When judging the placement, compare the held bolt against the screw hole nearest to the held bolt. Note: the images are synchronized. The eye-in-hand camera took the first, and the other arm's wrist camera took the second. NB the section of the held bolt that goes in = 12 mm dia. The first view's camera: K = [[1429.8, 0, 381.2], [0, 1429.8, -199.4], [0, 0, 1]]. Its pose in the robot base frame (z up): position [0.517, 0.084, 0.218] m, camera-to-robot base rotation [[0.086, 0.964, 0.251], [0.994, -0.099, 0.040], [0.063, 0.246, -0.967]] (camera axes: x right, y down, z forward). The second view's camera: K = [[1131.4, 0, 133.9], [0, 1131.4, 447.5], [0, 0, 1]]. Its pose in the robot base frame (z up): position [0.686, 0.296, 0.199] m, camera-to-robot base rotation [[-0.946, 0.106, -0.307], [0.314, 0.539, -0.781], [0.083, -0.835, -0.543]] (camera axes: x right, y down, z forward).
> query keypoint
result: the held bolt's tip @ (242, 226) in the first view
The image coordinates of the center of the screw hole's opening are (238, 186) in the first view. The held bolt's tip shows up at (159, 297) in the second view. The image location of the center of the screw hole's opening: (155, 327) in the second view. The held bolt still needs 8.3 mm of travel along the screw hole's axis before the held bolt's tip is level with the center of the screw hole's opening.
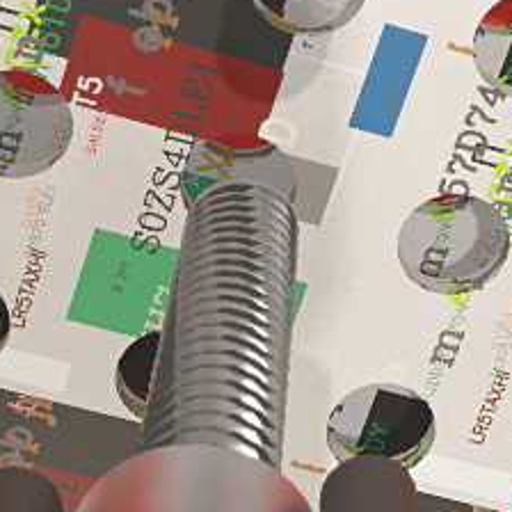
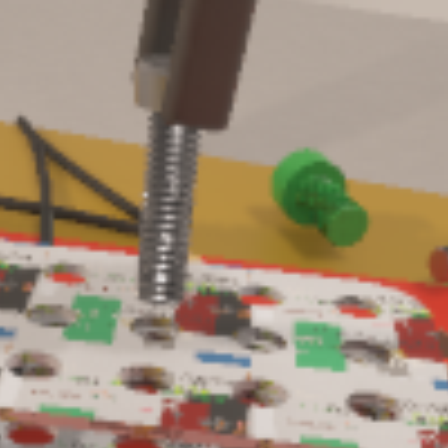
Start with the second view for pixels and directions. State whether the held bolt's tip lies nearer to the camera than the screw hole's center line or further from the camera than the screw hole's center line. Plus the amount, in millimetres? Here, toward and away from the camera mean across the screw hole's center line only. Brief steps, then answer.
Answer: The second view: tip at (159, 297), screw hole at (155, 327)
The first view: tip at (242, 226), screw hole at (238, 186)
Let g be the gap along the axis, d the offset away from the second view's camera, and s the offset to the right in the second view
s ≈ 0.2 mm
In the second view it looks 7.1 mm out along the axis: 0.89 g + 0.45 d = 7.1
In the first view it looks 0.7 mm across the axis (right is positive): -0.98 d + 0.21 s = 0.7
Solving: g = 8.3 mm, d = -0.7 mm
So: 0.7 mm nearer
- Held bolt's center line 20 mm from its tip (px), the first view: (225, 345)
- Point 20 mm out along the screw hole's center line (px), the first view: (231, 291)
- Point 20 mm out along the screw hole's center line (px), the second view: (163, 249)
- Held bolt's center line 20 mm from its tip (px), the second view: (166, 215)
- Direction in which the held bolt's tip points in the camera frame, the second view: [-0.07, 0.86, 0.51]
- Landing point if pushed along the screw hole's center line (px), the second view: (156, 329)
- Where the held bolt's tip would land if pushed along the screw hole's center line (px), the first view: (244, 185)
